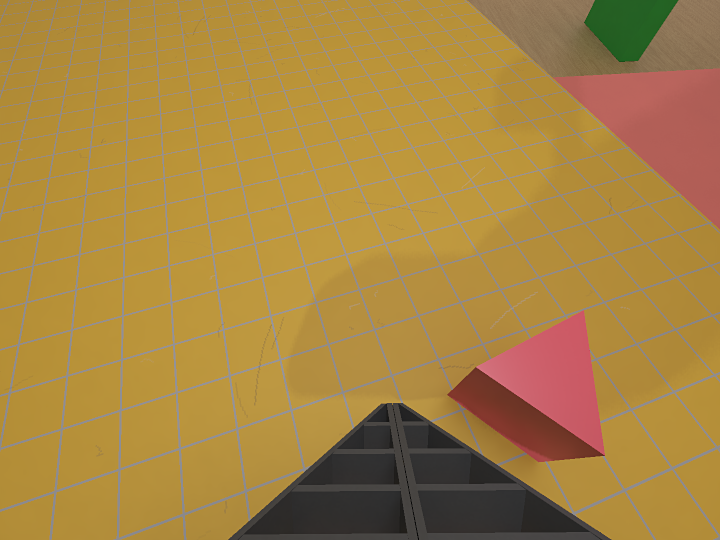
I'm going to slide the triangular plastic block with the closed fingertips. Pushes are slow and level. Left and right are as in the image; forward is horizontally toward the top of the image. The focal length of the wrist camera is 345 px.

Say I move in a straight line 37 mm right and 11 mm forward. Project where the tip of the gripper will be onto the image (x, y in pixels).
[507, 382]

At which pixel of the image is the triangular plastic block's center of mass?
[526, 387]

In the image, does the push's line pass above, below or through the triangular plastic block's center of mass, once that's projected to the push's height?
Above it

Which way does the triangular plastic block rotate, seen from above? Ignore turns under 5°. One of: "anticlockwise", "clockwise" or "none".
clockwise
